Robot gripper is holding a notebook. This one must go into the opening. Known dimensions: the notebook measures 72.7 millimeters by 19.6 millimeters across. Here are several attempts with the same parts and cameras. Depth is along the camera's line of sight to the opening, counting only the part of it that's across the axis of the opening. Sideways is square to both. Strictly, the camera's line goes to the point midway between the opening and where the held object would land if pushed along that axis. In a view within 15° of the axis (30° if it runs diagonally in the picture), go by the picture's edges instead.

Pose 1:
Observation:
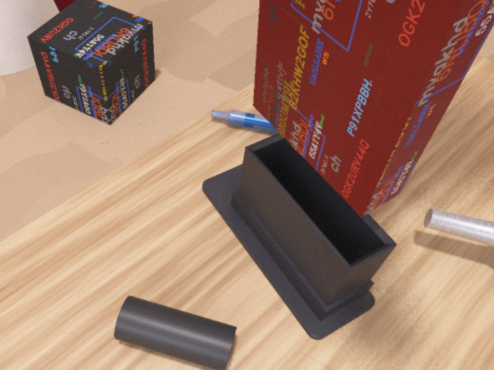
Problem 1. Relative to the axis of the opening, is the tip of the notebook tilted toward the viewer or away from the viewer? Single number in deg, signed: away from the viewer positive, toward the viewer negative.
4.4

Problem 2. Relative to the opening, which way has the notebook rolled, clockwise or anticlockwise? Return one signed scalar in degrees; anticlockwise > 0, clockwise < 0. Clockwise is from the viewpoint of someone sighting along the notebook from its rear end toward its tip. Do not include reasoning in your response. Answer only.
1.4
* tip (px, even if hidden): [320, 148]
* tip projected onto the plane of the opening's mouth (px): [307, 183]

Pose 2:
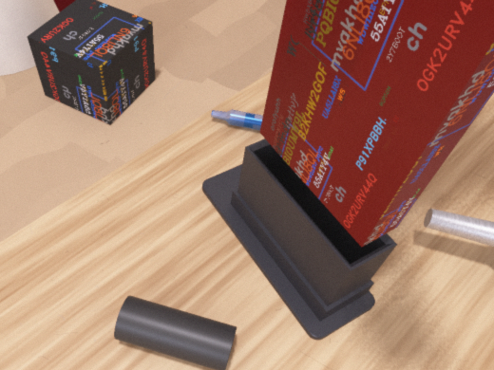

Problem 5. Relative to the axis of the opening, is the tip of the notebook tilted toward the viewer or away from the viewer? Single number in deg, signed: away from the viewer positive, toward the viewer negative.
0.0

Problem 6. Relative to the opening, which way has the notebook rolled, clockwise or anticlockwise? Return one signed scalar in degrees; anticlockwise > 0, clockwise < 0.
0.0
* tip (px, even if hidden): [322, 178]
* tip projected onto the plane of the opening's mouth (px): [317, 192]

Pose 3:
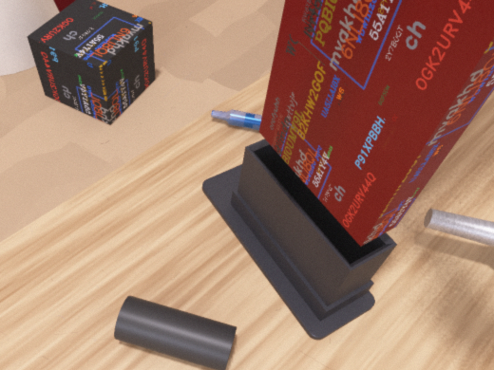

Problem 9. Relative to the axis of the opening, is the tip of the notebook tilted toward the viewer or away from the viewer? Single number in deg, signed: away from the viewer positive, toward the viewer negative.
0.0

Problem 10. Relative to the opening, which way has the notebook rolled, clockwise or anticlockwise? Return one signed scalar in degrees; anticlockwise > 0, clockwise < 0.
0.0
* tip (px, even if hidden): [322, 178]
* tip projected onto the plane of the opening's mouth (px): [316, 192]
